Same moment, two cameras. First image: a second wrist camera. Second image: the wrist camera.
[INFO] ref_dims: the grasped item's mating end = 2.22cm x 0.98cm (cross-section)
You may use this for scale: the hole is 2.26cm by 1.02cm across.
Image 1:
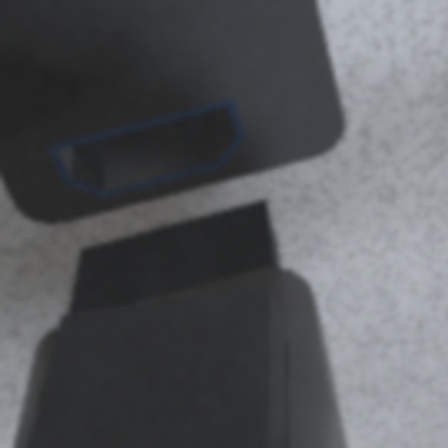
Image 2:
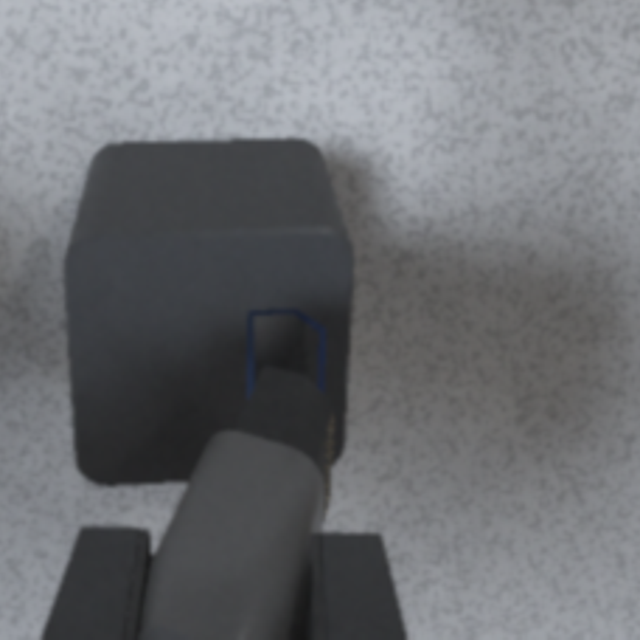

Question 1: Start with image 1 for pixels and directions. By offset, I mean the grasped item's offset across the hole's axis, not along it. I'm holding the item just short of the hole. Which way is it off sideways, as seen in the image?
Right.

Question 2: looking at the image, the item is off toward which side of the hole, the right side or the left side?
the right side

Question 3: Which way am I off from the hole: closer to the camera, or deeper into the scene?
Closer to the camera.

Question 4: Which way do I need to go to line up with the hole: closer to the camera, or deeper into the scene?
Deeper into the scene.

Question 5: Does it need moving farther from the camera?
Yes.

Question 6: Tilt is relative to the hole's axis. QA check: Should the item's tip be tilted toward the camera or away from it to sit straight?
The tip should be tilted 23° toward the camera.

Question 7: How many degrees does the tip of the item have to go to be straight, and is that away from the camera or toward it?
23°, toward the camera

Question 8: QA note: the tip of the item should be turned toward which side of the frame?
Left
